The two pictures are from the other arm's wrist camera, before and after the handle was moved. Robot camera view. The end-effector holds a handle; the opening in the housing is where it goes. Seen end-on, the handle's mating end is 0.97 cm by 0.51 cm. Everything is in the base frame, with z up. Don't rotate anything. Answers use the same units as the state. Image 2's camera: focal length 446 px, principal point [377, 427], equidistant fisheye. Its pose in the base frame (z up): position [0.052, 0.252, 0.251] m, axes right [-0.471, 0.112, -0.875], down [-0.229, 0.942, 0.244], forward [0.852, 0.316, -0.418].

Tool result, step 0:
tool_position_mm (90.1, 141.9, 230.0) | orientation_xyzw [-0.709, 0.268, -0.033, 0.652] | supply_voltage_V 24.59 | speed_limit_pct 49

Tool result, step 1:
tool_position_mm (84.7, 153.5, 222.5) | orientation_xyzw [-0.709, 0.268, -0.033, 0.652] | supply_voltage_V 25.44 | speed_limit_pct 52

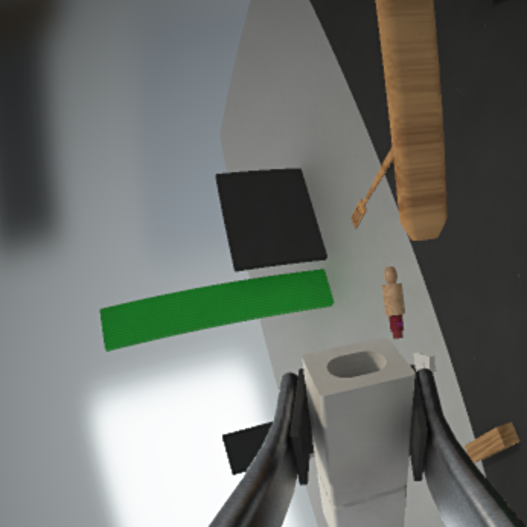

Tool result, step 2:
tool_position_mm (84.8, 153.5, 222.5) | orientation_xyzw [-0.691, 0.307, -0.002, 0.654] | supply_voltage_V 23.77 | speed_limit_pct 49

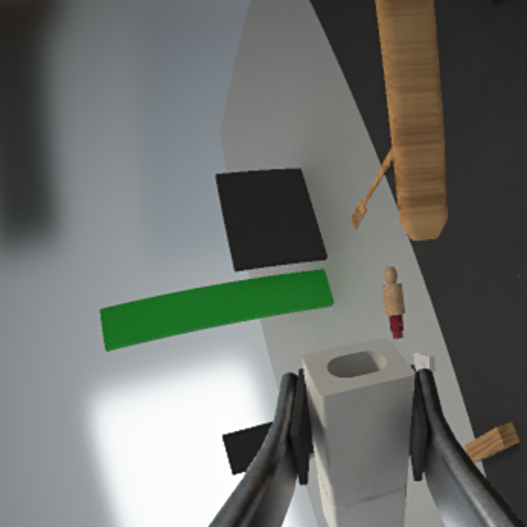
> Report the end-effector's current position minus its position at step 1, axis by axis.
(0.1, 0.0, 0.0)

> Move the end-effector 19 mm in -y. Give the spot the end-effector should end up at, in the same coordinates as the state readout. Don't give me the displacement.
(84.8, 134.5, 222.5)
